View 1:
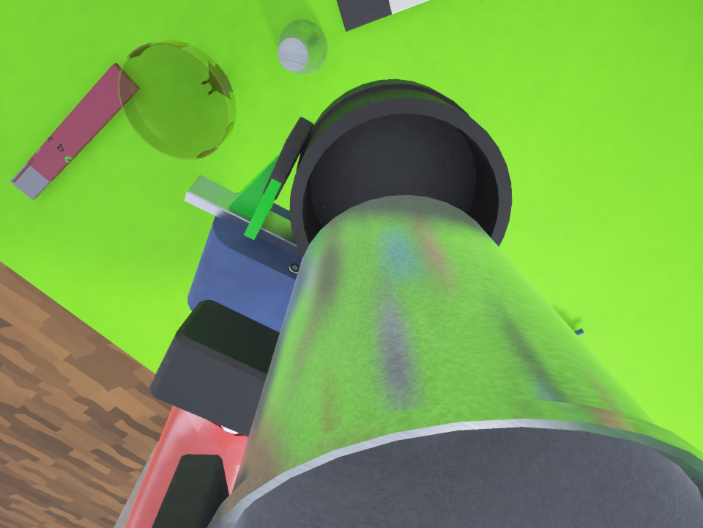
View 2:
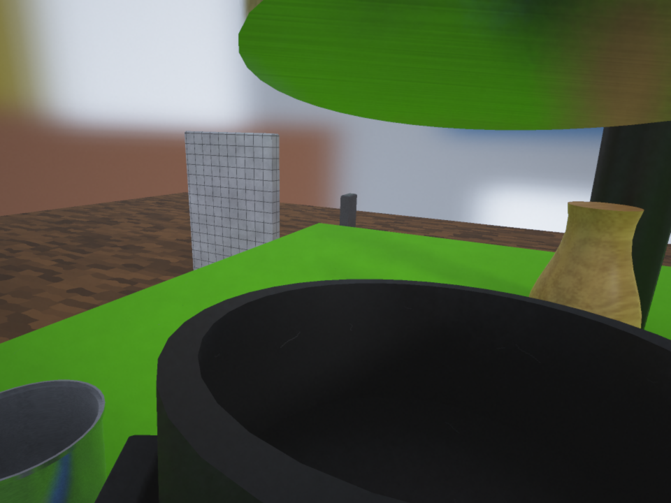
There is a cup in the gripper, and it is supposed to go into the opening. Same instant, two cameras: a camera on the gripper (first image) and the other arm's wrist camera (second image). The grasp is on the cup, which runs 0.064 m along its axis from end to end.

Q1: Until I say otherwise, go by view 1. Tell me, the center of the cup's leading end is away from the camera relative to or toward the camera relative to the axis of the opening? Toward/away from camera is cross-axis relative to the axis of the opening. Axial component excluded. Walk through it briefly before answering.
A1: View 1: leading end at (397, 290), opening at (399, 216)
View 2: leading end at (500, 86), opening at (436, 336)
Let g be the gap along the axis, d the offset away from view 1's camera, and s the offset to the right in view 1
s ≈ -5.0 mm
In view 1 it looks 18.0 mm out along the axis: 0.39 g + 0.92 d + 0.05 s = 18.0
In view 2 it looks 25.3 mm out along the axis: 0.94 g - 0.16 d + 0.29 s = 25.3
Solving: g = 29.7 mm, d = 7.3 mm
=> Away
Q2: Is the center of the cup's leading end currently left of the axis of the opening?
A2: Yes
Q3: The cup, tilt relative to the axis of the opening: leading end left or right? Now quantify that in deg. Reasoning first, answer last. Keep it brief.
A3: Leading end at (397, 290)
50 mm back along its center line: (437, 477)
If it were straight, that would be at (430, 472)
The difference has a component of 5.3 px right
At about 6.81 px/mm, that's 5.3 / 6.81 = 0.8 mm
Its tail end leans asin(0.8 / 50) = 1° that way, so its leading end points left
=> 1° left
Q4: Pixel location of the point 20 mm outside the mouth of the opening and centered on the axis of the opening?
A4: (407, 244)
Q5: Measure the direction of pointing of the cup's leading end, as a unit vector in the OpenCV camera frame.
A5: [-0.02, -0.50, 0.87]
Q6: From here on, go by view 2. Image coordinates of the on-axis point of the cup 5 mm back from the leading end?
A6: (507, 33)
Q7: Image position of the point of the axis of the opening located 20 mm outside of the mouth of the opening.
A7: (450, 185)
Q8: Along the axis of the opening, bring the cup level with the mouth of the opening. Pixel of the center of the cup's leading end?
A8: (471, 365)
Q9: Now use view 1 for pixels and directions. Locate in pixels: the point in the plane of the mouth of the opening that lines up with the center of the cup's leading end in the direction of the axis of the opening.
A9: (388, 240)
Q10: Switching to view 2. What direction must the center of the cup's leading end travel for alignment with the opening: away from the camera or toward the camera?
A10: Away
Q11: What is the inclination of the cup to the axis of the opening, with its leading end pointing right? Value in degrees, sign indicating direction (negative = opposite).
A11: -2
